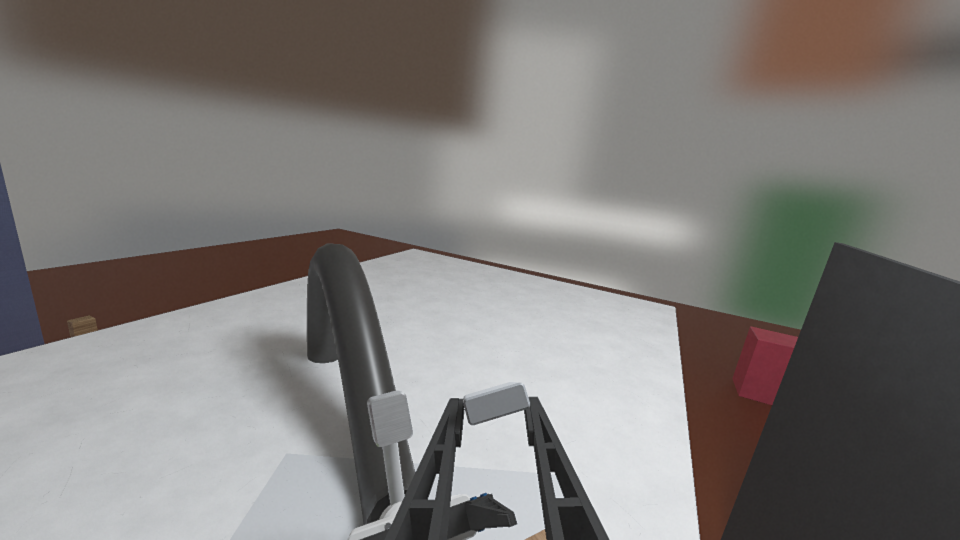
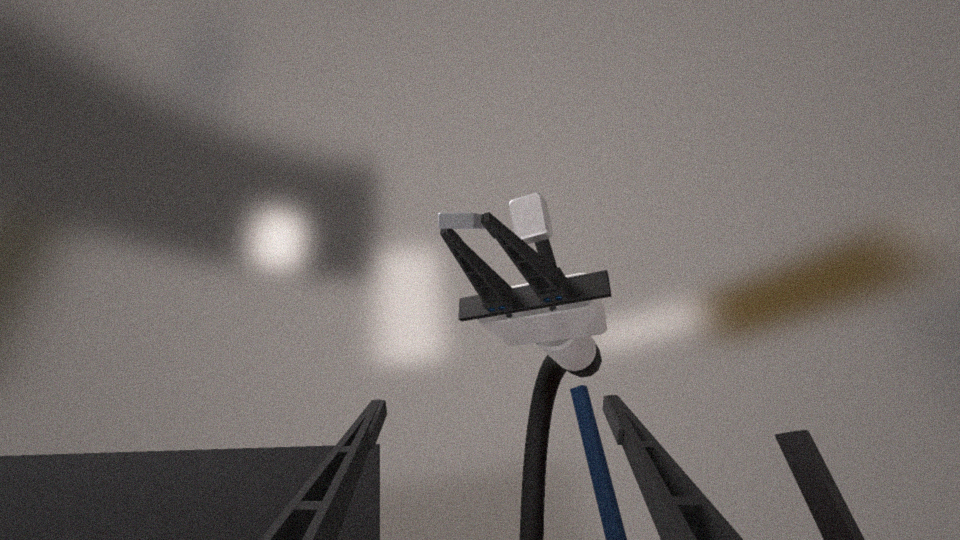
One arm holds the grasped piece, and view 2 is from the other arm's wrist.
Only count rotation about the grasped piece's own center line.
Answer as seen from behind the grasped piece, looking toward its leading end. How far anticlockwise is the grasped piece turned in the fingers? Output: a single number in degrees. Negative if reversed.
+15
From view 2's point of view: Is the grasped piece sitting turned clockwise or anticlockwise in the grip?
clockwise
